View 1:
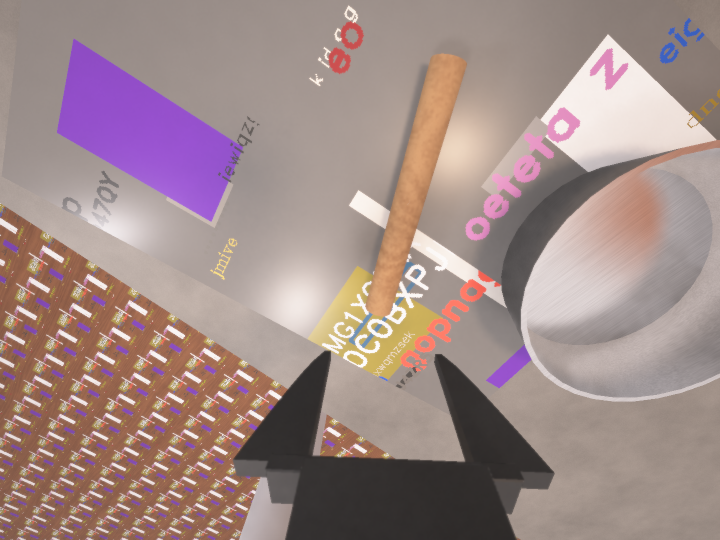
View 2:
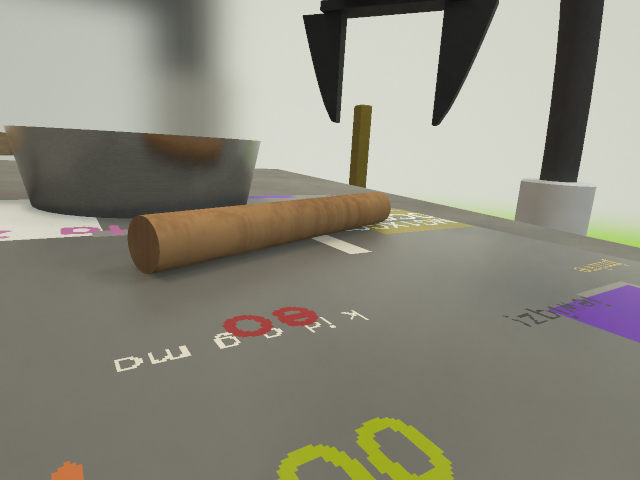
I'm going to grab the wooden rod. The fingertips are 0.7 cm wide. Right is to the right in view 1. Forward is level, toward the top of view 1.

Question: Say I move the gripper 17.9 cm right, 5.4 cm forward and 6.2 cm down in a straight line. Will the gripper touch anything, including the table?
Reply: Yes
